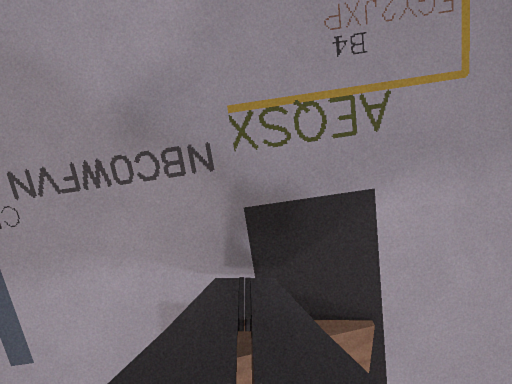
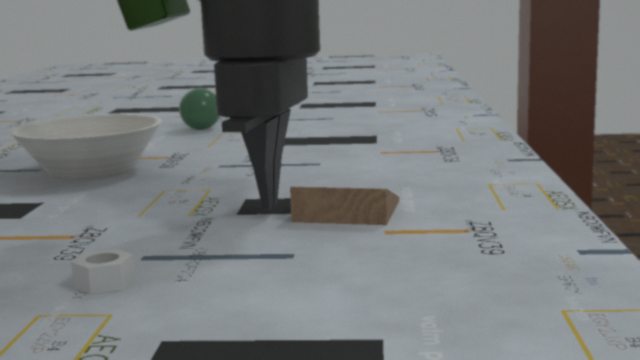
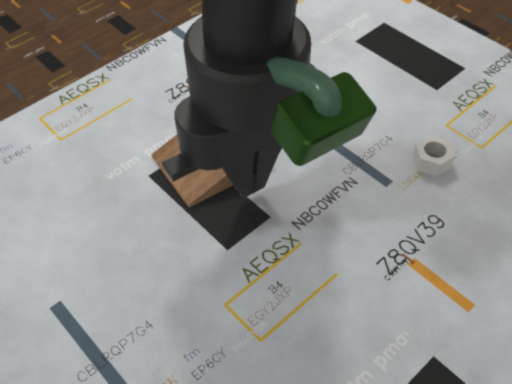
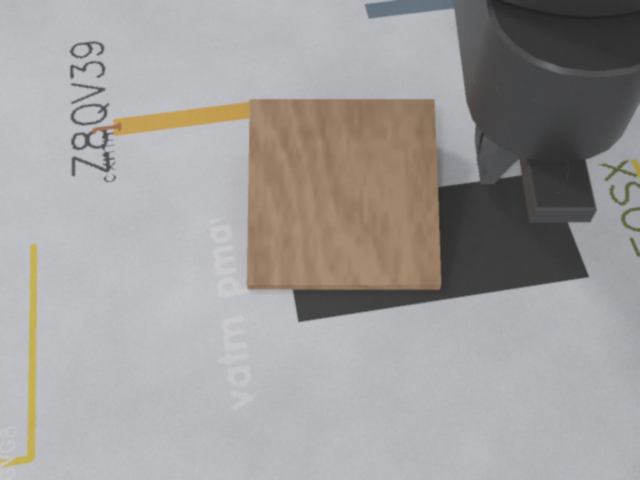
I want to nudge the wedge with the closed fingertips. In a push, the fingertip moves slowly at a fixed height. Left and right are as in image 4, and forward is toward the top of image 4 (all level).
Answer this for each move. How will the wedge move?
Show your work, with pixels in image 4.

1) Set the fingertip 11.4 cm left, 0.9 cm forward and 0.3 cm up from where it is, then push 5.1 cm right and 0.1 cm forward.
Center of mass: (342, 179)
Path: (136, 132) to (290, 131)
Looking along the push, its line passes 1.9 cm left of the center of mass.
Pushing on the left turns it clockwise.
Answer: It slides, and turns clockwise by about 5° (seen from above).
